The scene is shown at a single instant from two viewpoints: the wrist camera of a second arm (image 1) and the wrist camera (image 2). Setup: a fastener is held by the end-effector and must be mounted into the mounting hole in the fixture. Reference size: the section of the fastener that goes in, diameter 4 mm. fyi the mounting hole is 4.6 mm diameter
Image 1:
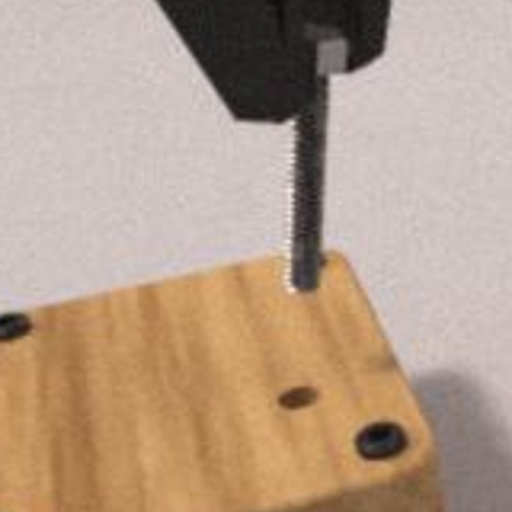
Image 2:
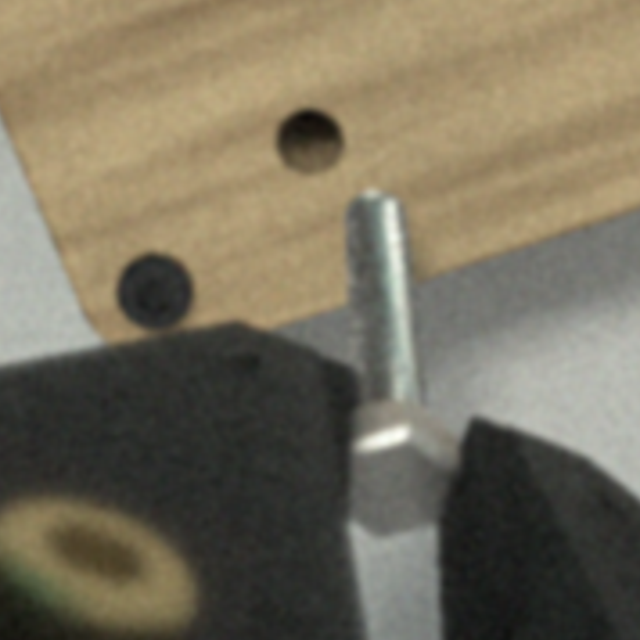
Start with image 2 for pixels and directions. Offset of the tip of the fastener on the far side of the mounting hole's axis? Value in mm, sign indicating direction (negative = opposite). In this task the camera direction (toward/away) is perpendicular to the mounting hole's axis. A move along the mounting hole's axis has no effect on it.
+1.2
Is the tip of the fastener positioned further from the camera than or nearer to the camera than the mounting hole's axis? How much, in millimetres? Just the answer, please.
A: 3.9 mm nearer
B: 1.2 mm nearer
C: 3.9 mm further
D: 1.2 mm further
D
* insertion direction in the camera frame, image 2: [0.00, -0.35, 0.94]
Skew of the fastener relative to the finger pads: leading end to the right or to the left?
left
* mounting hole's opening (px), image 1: (298,397)
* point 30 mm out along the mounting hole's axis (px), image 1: (245,143)
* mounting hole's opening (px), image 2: (309,142)
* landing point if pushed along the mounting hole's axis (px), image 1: (319,374)
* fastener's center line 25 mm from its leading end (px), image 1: (311,64)
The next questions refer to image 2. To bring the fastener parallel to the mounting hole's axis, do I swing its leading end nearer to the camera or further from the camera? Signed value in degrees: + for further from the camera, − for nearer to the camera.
+11
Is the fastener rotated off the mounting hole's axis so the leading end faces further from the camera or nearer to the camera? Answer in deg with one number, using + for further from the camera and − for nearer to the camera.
-11
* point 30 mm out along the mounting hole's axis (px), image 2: (287,295)
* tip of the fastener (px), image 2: (375,217)
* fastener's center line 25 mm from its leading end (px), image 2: (390,452)
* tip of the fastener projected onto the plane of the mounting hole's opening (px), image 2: (377,165)
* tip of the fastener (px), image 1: (302,286)
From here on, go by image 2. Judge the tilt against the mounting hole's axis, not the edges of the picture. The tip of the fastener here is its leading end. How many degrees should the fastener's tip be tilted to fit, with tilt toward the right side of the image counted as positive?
3°
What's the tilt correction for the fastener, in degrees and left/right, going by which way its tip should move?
3° right
